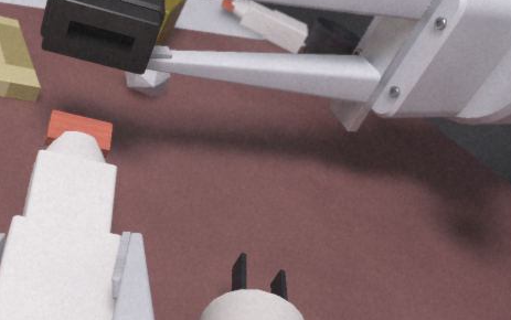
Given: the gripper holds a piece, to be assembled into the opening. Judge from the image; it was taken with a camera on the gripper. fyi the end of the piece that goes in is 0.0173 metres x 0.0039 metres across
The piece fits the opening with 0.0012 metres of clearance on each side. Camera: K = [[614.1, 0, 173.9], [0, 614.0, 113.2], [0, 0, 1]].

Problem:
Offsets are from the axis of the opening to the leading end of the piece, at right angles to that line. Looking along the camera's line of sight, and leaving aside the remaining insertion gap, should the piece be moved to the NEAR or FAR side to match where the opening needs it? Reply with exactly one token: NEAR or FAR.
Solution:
NEAR
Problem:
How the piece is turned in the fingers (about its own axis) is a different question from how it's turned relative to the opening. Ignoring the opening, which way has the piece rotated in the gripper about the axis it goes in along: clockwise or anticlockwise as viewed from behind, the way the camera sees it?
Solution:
clockwise
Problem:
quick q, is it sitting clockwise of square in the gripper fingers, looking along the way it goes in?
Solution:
yes
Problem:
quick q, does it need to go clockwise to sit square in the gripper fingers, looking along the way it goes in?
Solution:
no
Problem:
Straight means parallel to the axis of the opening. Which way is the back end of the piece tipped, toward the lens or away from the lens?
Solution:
Away from the lens
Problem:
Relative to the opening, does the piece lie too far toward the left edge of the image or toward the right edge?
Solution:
It lies too far toward the left edge.
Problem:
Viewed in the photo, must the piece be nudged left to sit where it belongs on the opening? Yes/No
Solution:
No
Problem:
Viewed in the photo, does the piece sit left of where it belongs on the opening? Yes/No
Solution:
Yes
